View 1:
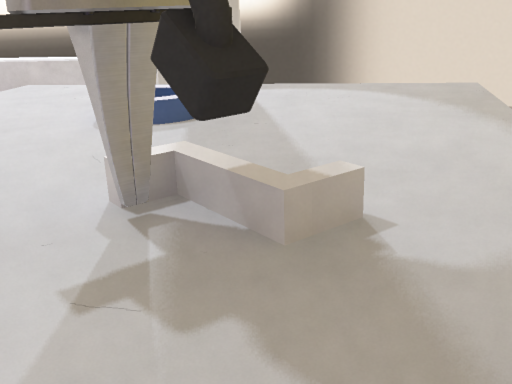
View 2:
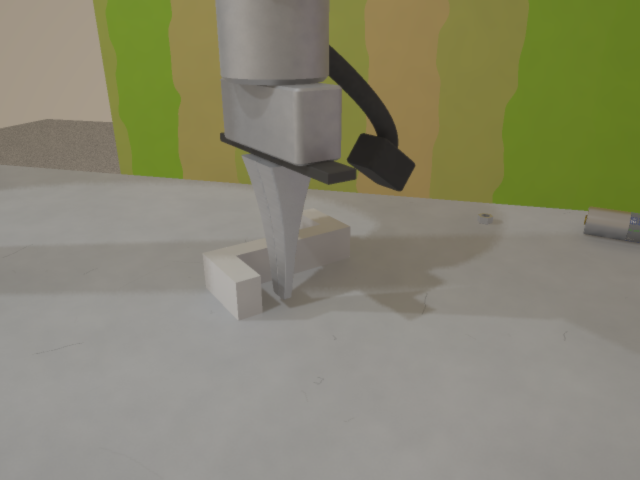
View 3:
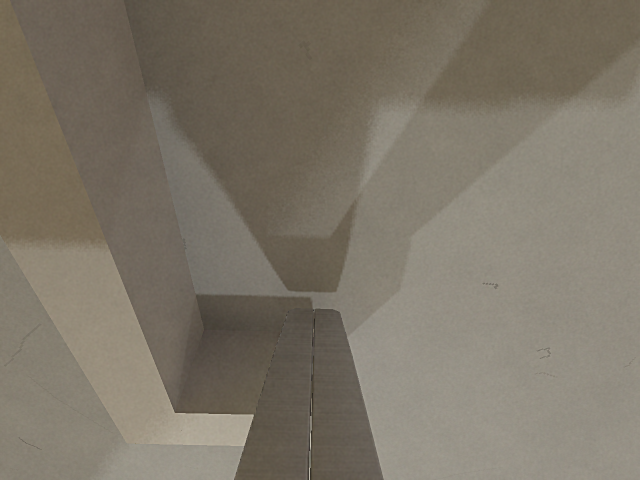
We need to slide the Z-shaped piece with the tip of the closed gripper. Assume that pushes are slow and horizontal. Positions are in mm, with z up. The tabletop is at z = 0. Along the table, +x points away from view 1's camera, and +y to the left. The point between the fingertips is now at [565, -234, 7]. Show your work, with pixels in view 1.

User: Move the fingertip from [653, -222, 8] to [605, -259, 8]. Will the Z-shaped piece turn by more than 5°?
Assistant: Center of mass: [227, 185]
Path: [144, 159] to [188, 178]
The line of the push goes through the center of mass.
That leaves almost no lever to turn it.
Answer: No
